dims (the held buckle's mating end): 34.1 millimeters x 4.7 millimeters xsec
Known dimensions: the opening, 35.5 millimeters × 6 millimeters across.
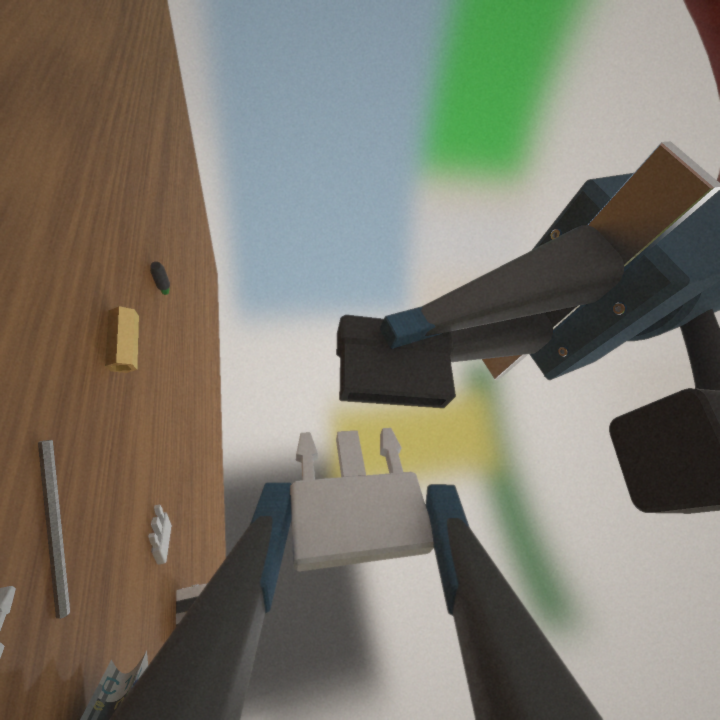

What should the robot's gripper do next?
Swing the held buckle's rear end 9.7° to the left and 14.5° away from the viewer, pivoting on its leading end. Shift the held buckle 17.8 mm to the right and 3.1 mm away from the viewer. Then push it straight in.
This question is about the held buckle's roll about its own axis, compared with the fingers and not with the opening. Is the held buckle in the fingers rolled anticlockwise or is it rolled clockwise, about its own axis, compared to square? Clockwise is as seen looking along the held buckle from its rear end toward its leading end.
Clockwise
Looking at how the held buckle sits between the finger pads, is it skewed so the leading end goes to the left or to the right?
Left
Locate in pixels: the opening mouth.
(397, 399)
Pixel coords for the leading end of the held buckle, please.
(346, 434)
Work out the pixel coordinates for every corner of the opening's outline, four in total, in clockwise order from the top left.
(349, 392), (447, 399), (440, 405), (346, 399)
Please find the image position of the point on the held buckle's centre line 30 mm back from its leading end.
(361, 523)
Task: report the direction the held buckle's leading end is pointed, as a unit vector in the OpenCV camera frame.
[-0.16, -0.72, 0.67]
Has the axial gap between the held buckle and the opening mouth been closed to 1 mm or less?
No
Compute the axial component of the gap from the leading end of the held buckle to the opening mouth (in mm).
13.7 mm
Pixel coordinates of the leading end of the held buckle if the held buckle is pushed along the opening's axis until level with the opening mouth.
(346, 396)
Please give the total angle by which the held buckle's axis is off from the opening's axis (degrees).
17.4°
